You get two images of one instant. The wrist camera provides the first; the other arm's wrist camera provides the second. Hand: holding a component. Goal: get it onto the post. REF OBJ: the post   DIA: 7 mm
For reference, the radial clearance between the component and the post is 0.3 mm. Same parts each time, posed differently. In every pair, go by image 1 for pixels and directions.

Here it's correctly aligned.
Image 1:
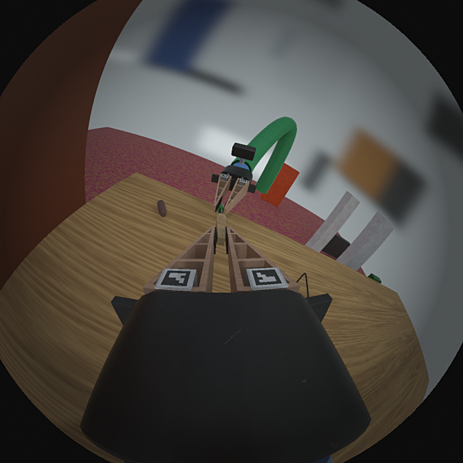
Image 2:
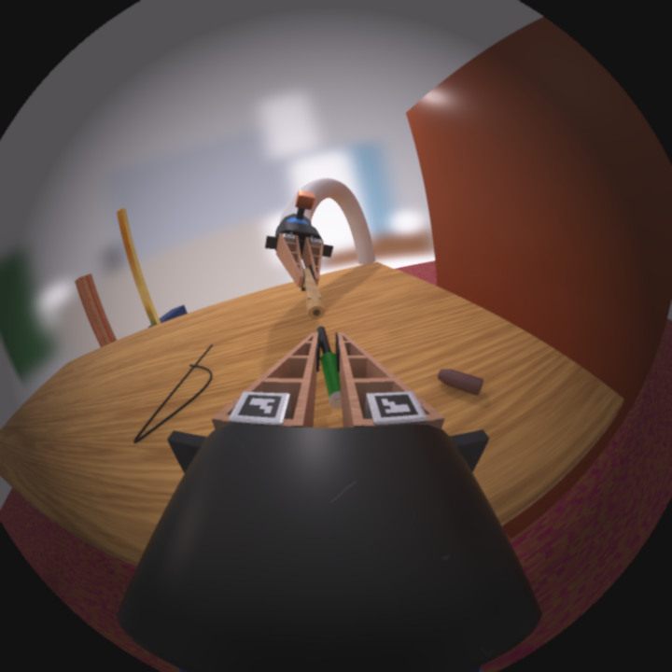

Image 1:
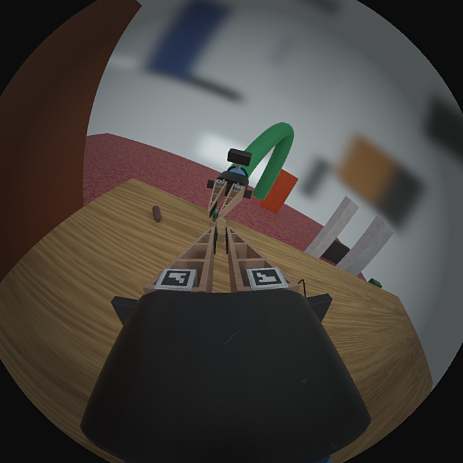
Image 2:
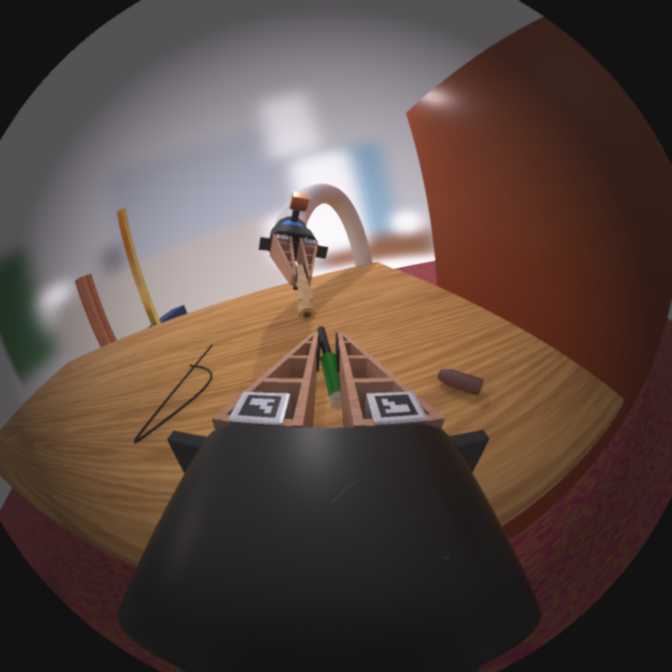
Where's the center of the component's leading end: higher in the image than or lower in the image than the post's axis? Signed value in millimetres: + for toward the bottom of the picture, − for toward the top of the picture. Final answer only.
-0.3
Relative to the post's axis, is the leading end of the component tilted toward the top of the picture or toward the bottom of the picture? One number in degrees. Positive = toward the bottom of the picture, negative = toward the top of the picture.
3
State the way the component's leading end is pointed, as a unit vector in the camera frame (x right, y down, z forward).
[-0.05, -0.21, 0.98]

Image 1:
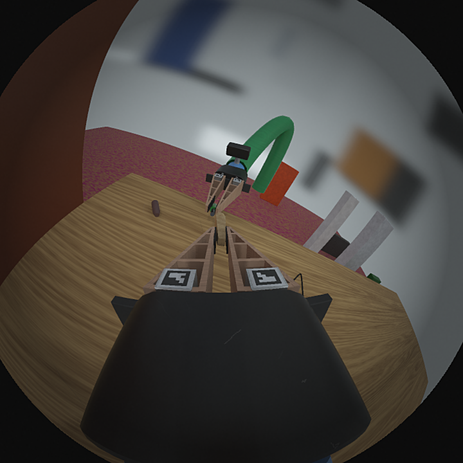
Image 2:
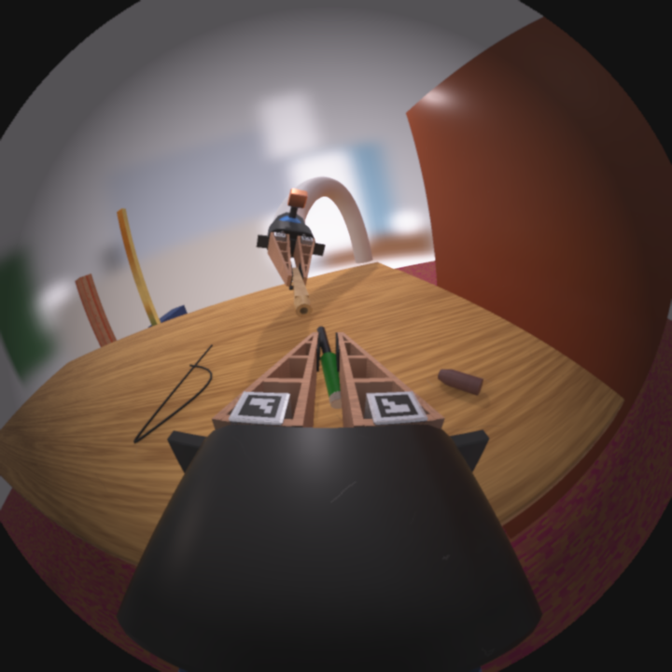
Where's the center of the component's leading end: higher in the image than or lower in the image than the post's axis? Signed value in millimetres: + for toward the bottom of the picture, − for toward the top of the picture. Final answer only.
-1.1
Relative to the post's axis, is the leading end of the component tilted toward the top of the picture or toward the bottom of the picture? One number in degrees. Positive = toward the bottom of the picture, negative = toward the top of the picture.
-1
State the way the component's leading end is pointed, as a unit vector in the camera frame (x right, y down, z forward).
[-0.06, -0.33, 0.94]

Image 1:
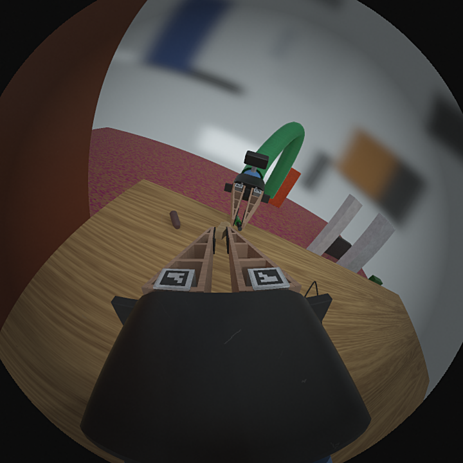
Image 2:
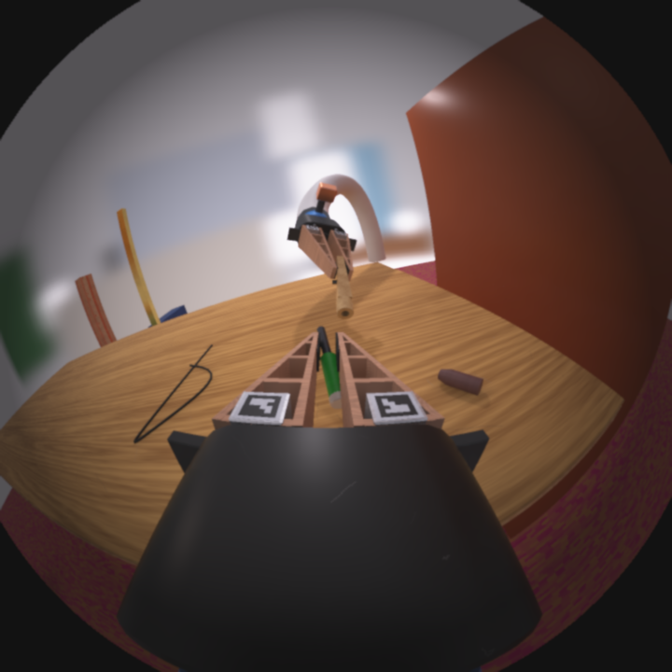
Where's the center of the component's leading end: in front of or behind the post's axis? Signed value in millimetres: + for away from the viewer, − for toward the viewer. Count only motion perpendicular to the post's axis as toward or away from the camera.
-14.2
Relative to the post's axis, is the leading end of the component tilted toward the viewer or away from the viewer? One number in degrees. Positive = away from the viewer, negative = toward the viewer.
13
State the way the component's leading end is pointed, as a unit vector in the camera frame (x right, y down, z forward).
[0.07, -0.10, 0.99]
